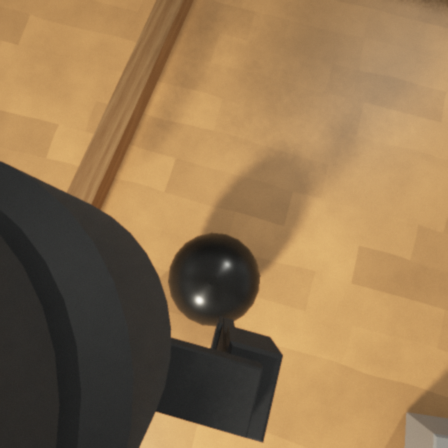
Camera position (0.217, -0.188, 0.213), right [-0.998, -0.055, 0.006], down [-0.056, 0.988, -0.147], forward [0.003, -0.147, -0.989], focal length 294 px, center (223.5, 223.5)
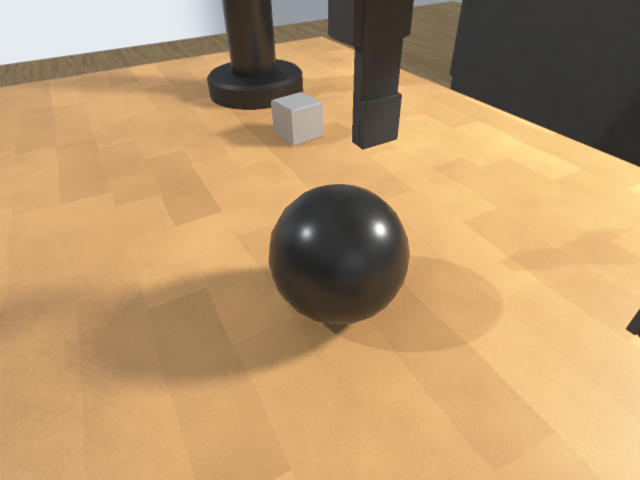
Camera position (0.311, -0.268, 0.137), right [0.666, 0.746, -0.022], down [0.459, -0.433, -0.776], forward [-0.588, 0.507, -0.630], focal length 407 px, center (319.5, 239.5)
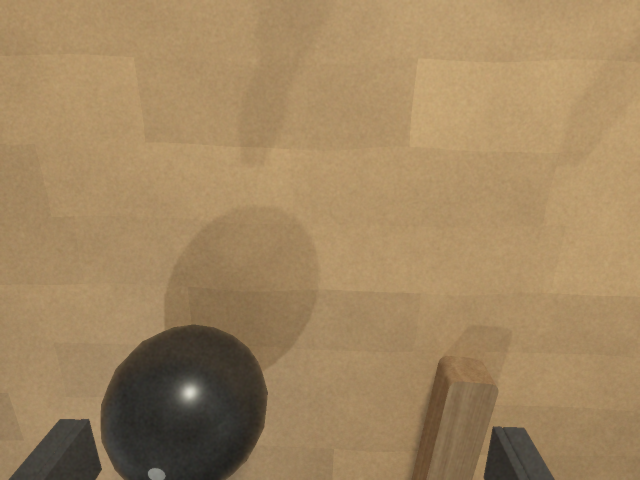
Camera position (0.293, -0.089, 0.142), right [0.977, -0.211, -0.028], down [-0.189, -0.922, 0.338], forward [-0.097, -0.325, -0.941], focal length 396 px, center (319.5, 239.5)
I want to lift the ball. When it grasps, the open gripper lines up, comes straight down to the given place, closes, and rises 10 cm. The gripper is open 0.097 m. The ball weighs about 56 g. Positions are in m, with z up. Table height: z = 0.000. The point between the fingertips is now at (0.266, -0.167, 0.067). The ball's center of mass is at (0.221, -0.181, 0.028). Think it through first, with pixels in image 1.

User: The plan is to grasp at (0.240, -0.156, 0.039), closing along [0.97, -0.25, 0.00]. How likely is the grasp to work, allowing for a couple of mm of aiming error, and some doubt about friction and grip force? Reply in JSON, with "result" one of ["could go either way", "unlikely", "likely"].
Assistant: Open fingertips: (99, 296) and (260, 348)
Their height above the table: 0.039 m
Way in: clear.
The fingers overlap it by 0.008 m from their tips.
They only catch its edge, so the first finger pushes it aside.
Answer: {"result": "unlikely"}
